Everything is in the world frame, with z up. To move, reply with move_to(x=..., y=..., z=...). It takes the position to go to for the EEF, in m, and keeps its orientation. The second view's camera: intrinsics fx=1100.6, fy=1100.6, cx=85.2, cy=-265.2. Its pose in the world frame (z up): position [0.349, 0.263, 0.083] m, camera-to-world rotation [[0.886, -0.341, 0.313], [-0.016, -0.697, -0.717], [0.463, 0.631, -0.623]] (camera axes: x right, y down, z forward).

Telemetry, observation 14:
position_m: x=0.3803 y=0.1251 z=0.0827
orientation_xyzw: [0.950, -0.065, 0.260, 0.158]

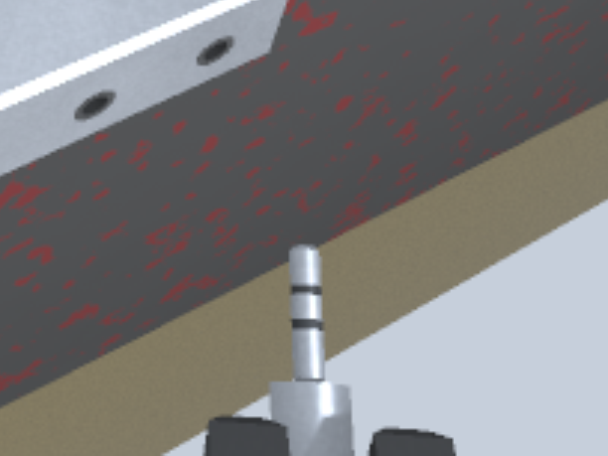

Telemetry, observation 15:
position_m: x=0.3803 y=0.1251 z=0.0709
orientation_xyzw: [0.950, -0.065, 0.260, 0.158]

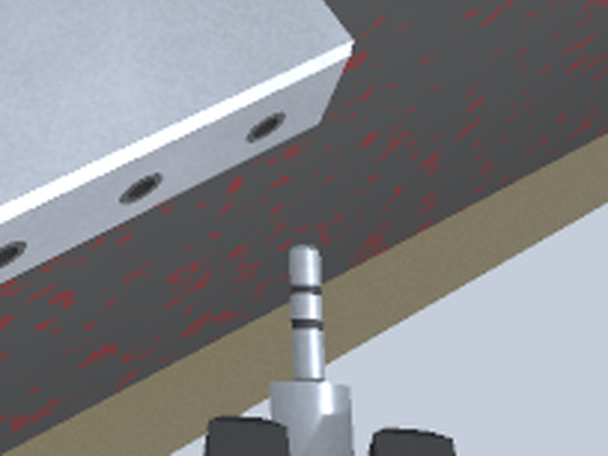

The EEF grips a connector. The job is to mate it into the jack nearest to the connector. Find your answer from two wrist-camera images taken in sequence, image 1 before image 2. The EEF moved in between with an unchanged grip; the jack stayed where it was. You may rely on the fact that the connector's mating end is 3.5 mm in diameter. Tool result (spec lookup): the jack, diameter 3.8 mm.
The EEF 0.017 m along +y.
move_to(x=0.3803, y=0.1421, z=0.0709)
